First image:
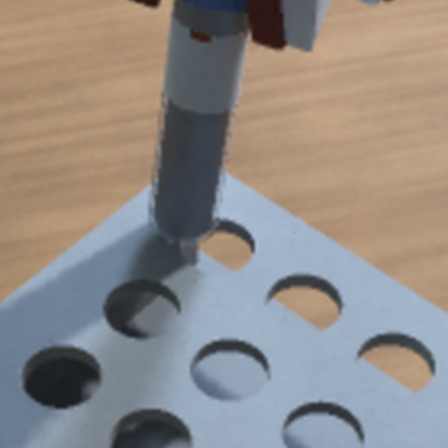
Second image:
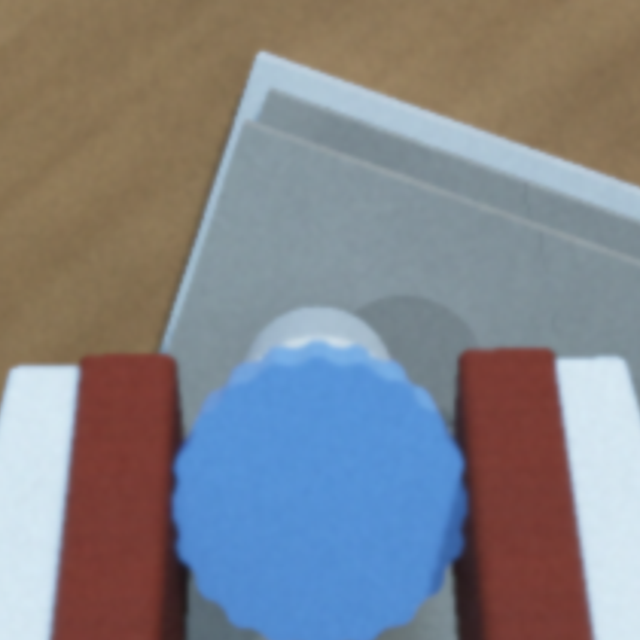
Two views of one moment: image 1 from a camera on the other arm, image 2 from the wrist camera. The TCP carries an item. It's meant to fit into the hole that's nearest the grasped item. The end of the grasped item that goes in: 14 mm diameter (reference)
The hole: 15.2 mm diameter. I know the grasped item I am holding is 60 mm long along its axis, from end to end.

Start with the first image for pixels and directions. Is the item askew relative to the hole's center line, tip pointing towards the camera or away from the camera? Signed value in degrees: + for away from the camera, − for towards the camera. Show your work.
Tip at x=181, y=224
30 mm back along its center line: x=201, y=89
If it were straight, that would be at x=182, y=100
The difference has a component of 13.2 px away from the camera
At about 3.76 px/mm, that's 13.2 / 3.76 = 3.5 mm
Its tail end leans asin(3.5 / 30) = 7° that way, so its tip points towards the camera
Final answer: -7

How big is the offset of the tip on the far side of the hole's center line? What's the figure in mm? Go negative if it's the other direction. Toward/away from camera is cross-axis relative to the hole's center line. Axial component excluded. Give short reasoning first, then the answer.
The first image: tip at x=181, y=224, hole at x=217, y=245
The second image: tip at x=317, y=382, hole at x=403, y=375
Let g be the gap along the axis, d the offset away from the first image's camera, and s the offset to the right in the first image
s ≈ -7.3 mm
In the first image it looks 3.7 mm out along the axis: 0.71 g + 0.71 d + 0.01 s = 3.7
In the second image it looks 1.0 mm out along the axis: 0.26 g - 0.89 d - 0.37 s = 1.0
Solving: g = 2.6 mm, d = 2.7 mm
Final answer: 2.7

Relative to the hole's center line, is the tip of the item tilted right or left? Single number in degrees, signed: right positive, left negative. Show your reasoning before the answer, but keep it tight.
Tip at x=181, y=224
30 mm back along its center line: x=201, y=89
If it were straight, that would be at x=182, y=100
The difference has a component of 17.9 px right
At about 5.49 px/mm, that's 17.9 / 5.49 = 3.3 mm
Its tail end leans asin(3.3 / 30) = 6° that way, so its tip points left
Final answer: -6

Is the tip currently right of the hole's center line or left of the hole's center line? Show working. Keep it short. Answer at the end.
Tip at x=181, y=224, hole at x=217, y=245
Gap along the axis ≈ 2.7 mm
Pushed straight in, it lands at x=181, y=234
Its miss has a component of 36.2 px left
Scale that way ≈ 4.94 px/mm
Offset = 36.2 / 4.94 = 7.3 mm
Final answer: left

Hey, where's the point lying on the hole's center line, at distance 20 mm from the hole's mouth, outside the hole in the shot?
x=220, y=167

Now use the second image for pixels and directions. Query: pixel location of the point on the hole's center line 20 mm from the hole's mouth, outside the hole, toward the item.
x=399, y=438

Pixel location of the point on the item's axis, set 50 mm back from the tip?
x=319, y=475

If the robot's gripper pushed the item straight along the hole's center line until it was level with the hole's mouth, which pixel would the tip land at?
x=319, y=374
